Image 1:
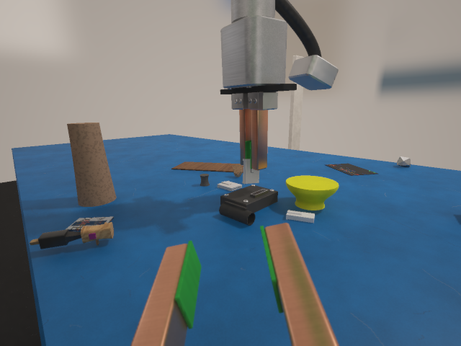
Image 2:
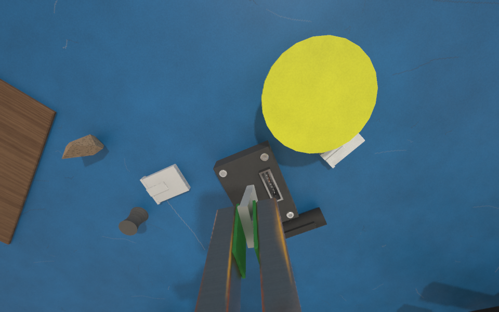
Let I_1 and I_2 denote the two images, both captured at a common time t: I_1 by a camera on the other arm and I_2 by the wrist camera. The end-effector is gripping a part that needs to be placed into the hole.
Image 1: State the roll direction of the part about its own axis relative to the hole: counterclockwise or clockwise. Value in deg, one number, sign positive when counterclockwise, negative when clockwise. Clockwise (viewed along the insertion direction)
-10
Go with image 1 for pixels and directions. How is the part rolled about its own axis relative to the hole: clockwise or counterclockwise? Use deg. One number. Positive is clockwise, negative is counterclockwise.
10
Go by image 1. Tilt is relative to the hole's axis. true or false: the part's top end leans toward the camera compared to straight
false
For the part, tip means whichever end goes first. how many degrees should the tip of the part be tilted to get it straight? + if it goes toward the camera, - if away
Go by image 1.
-8°
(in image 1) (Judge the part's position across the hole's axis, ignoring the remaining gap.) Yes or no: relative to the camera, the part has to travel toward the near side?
Yes
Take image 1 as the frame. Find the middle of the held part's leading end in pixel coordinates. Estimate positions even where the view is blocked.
(250, 183)
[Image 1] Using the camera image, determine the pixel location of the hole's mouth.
(259, 192)
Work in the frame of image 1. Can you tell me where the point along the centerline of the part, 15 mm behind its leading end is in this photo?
(251, 171)
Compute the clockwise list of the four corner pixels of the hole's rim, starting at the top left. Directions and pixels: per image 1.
(251, 193), (263, 189), (266, 190), (254, 195)
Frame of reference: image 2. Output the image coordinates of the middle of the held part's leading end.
(254, 200)
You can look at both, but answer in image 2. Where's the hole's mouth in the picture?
(271, 186)
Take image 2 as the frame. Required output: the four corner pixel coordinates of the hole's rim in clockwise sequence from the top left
(261, 174), (268, 171), (281, 198), (273, 201)
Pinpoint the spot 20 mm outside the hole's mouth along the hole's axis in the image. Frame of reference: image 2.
(273, 203)
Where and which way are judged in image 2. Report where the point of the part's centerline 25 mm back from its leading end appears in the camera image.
(249, 222)
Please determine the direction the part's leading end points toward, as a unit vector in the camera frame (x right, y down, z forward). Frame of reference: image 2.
[0.13, -0.26, 0.96]
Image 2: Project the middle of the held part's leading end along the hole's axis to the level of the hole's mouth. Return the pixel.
(254, 193)
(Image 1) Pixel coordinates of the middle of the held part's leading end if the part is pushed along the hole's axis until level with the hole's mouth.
(250, 189)
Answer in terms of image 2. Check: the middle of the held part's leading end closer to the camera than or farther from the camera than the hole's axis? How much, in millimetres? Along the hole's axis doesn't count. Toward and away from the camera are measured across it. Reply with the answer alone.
Farther, 4.9 mm
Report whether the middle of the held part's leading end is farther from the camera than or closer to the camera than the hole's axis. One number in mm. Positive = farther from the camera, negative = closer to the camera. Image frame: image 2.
4.9
